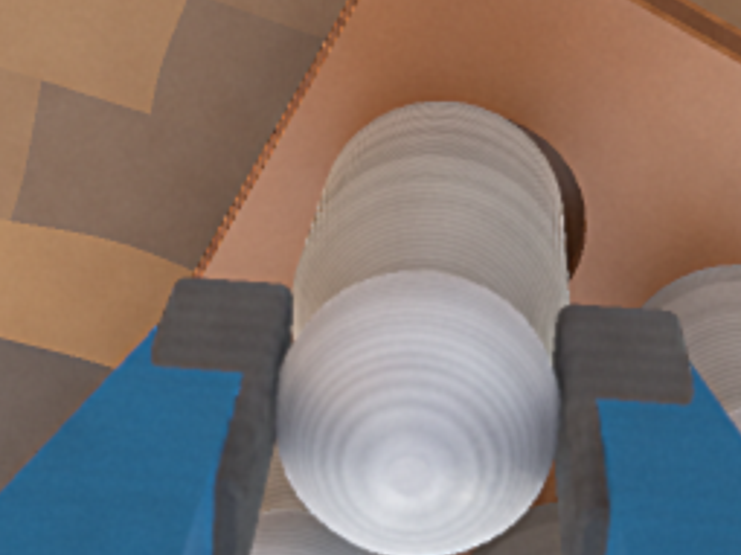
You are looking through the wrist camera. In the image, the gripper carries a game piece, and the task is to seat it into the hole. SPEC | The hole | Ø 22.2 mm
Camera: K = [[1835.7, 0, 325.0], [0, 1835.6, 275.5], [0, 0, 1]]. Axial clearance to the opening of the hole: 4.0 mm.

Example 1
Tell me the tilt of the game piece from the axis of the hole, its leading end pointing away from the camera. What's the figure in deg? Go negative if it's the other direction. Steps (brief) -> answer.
If it were straight, the game piece would be seen about 20° from end-on
It's seen about 18° from end-on
Its rear end leans 20 - 18 = 2° towards the camera, so its leading end points away from the camera
Answer: +2
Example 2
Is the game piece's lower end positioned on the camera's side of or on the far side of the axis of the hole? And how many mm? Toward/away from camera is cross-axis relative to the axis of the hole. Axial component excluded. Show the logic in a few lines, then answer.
Leading end at (441, 216), hole at (467, 226)
Gap along the axis ≈ 4.0 mm
Pushed straight in, it lands at (442, 202)
Its miss has a component of 23.1 px towards the camera
Scale that way ≈ 10.1 px/mm
Offset = 23.1 / 10.1 = 2.3 mm
Answer: camera's side, 2.3 mm
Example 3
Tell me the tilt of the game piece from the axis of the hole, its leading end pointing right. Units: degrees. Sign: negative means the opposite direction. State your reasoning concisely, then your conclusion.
Leading end at (441, 216)
50 mm back along its center line: (412, 452)
If it were straight, that would be at (420, 472)
The difference has a component of 9.3 px left
At about 15.24 px/mm, that's 9.3 / 15.24 = 0.6 mm
Its rear end leans asin(0.6 / 50) = 1° that way, so its leading end points right
Answer: +1
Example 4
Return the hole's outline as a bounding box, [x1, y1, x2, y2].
[349, 113, 585, 334]
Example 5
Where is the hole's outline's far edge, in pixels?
(460, 335)
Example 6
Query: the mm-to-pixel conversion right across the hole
10.7
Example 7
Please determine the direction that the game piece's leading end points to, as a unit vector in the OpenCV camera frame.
[0.10, -0.34, 0.94]
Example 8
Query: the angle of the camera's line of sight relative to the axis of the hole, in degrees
20 degrees
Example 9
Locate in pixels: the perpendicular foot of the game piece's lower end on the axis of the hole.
(466, 242)
